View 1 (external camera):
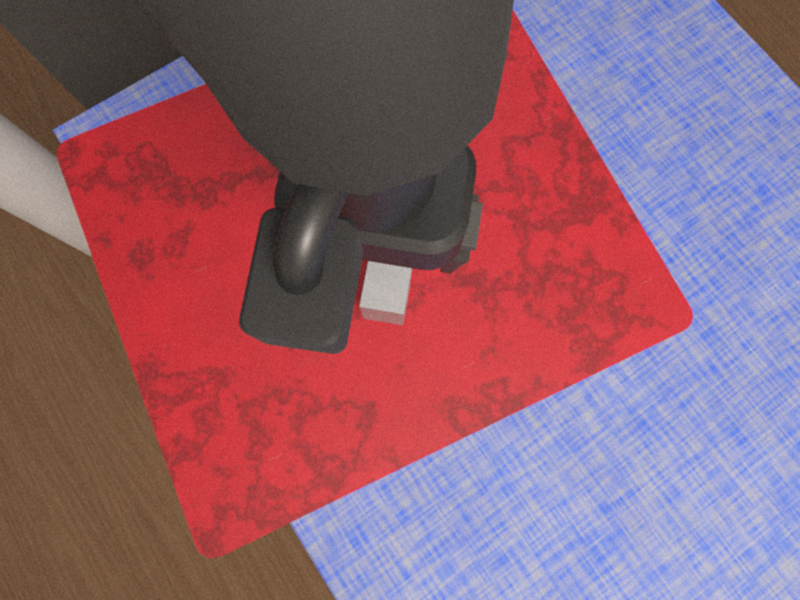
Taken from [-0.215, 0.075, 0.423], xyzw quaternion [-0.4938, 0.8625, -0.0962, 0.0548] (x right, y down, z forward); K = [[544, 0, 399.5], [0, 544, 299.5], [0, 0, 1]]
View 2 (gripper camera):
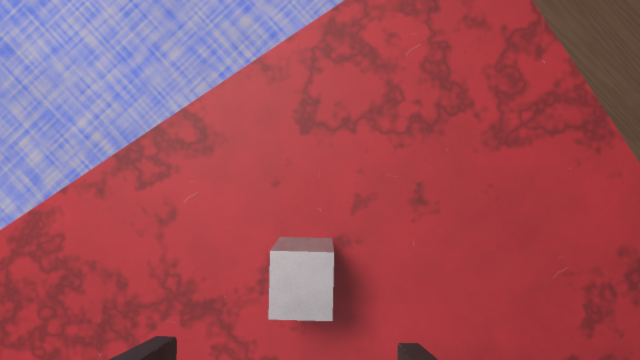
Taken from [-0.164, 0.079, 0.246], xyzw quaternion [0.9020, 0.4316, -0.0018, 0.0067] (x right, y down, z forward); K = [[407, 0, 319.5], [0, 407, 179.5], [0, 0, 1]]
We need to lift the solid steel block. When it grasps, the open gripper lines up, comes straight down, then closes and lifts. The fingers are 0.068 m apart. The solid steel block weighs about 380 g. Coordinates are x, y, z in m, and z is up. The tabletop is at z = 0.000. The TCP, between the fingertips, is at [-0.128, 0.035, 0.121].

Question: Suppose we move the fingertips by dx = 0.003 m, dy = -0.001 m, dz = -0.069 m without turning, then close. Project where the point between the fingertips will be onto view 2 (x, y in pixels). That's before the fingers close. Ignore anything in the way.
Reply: [302, 297]

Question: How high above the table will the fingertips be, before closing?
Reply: 0.052 m

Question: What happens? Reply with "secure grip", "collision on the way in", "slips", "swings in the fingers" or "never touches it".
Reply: never touches it
